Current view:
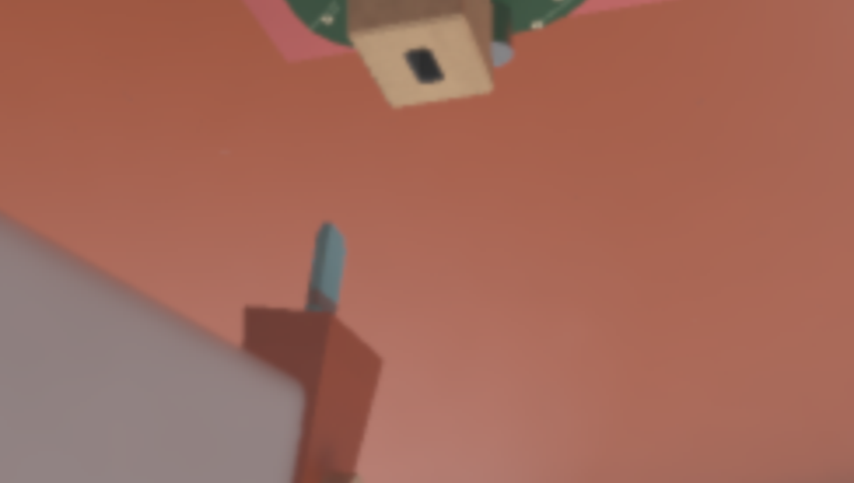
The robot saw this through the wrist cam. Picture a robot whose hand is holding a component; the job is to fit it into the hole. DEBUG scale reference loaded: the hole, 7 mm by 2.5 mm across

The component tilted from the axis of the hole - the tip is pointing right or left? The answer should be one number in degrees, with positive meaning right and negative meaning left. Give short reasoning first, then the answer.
Tip at [333, 229]
20 mm back along its center line: [306, 402]
If it were straight, that would be at [340, 403]
The difference has a component of 33.9 px left
At about 8.52 px/mm, that's 33.9 / 8.52 = 4.0 mm
Its back end leans asin(4.0 / 20) = 12° that way, so its tip points right
=> 12

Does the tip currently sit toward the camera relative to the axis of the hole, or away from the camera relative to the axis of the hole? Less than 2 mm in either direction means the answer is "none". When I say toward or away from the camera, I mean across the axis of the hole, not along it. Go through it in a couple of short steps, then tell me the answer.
Tip at [333, 229], hole at [424, 66]
Gap along the axis ≈ 11.2 mm
Pushed straight in, it lands at [329, 130]
Its miss has a component of 61.9 px away from the camera
Scale that way ≈ 4.28 px/mm
Offset = 61.9 / 4.28 = 14.5 mm
=> away

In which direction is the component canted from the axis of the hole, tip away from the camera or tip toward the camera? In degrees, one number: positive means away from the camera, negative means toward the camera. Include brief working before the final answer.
If it were straight, the component would be seen about 70° from end-on
It's seen about 72° from end-on
Its back end leans 72 - 70 = 2° away from the camera, so its tip points toward the camera
=> -2
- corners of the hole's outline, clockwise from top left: [404, 52], [428, 48], [443, 80], [421, 83]
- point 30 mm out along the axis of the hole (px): [434, 356]
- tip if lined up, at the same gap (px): [428, 175]
